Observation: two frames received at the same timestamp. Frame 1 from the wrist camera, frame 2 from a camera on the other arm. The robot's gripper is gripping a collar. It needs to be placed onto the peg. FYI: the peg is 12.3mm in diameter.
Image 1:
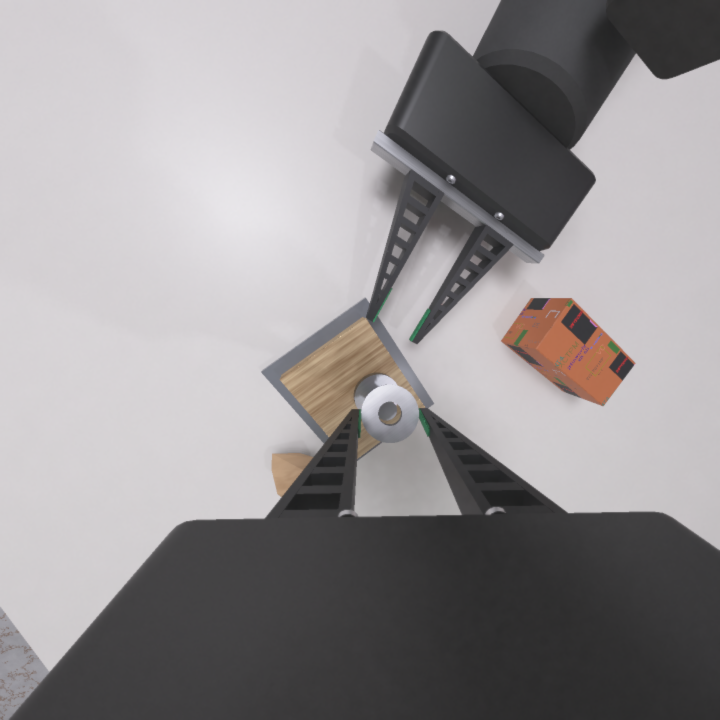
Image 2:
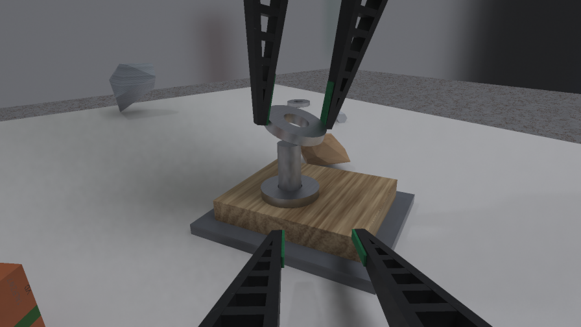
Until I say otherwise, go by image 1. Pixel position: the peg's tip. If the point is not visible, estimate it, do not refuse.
(387, 411)

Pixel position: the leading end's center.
(389, 412)

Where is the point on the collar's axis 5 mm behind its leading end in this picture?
(390, 413)

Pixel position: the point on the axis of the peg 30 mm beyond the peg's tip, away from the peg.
(404, 436)

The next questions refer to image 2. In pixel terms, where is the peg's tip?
(289, 143)

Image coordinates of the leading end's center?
(293, 129)

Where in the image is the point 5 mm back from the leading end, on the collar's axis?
(296, 120)

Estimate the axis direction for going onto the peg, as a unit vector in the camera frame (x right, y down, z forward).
[0.02, 0.93, 0.37]

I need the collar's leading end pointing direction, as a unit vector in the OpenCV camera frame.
[-0.30, 0.81, 0.51]

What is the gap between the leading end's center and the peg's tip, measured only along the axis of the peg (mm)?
8

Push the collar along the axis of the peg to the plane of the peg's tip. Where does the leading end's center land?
(293, 144)

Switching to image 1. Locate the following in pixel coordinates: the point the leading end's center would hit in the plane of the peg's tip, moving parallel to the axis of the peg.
(385, 406)

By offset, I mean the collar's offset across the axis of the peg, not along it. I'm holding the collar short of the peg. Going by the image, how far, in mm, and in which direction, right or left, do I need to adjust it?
1 mm, right

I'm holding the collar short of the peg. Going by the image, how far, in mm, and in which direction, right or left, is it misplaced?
1 mm, left

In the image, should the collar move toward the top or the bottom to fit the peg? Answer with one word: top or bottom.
bottom

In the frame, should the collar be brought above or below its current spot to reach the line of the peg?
Below

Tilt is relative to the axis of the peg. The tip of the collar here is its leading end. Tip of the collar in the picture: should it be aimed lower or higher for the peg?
higher

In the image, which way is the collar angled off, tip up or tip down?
Tip down

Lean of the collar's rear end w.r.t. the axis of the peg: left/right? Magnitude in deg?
11.5 degrees left
